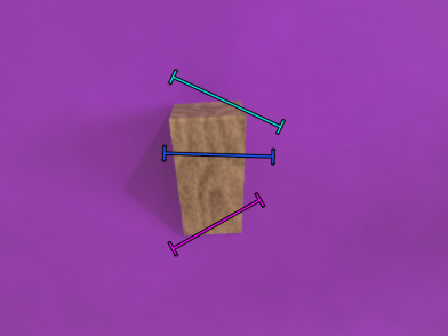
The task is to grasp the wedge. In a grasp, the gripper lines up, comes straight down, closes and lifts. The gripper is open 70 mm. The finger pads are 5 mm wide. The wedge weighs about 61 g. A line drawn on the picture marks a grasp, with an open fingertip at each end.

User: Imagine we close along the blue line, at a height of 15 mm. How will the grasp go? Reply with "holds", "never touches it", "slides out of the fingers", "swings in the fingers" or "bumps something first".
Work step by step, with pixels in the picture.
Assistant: Open fingertips: [164, 153] and [273, 156]
Way in: clear.
The fingers overlap it by 22 mm from their tips.
Width at the pads: 42 mm
Once gripped, the pads press on it head-on.
Weight: about 61 g
Center of mass: [209, 159], 3 mm horizontally from the middle of where it's gripped
The pads can hold that.
Answer: holds
